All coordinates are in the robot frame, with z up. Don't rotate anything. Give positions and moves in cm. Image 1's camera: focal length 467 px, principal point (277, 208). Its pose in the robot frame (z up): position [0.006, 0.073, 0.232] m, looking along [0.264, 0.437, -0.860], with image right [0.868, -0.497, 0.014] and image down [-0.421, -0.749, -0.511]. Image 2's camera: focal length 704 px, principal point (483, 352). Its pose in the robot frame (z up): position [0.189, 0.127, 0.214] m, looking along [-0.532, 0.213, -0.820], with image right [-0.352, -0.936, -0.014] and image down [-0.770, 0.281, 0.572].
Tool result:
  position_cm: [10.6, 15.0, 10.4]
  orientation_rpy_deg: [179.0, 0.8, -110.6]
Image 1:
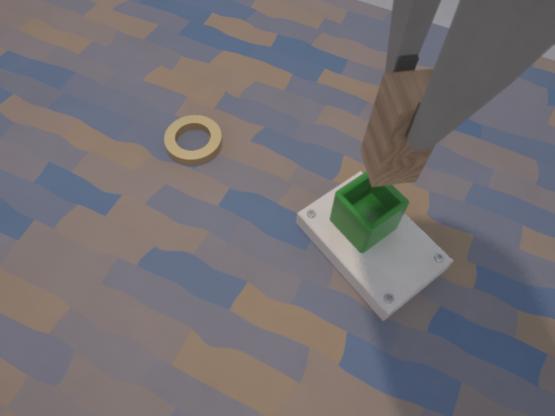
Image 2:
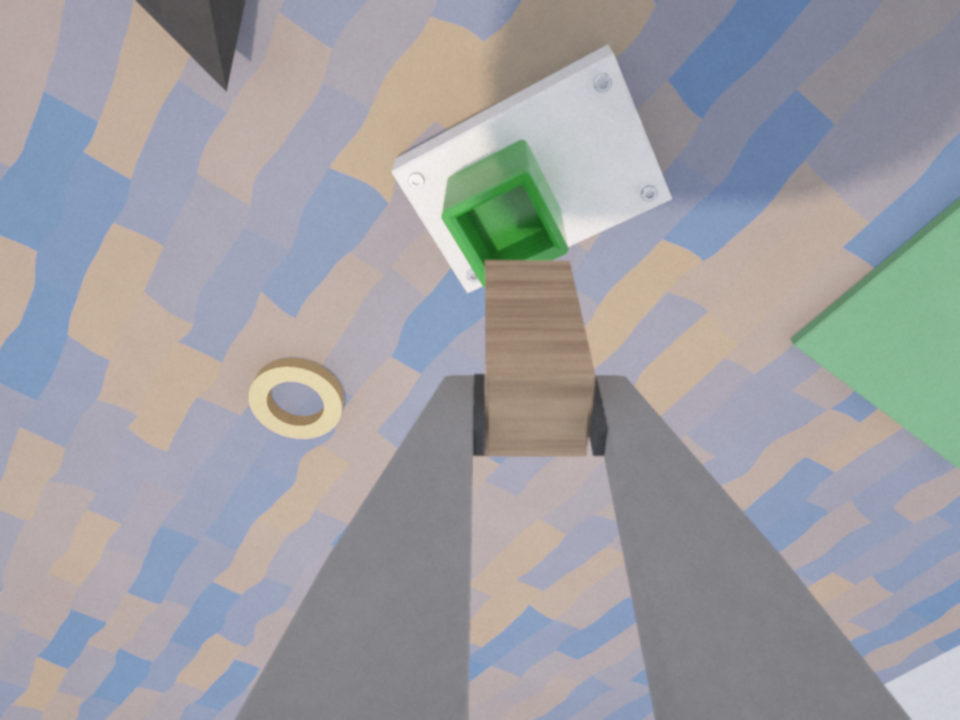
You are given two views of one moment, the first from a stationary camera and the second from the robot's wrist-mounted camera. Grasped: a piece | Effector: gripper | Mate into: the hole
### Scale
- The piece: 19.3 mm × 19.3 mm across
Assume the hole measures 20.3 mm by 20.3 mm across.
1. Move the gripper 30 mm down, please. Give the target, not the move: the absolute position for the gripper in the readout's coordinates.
[10.6, 15.0, 7.4]

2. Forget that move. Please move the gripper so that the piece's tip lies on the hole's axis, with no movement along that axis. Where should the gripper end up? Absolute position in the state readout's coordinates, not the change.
[10.8, 15.4, 10.4]
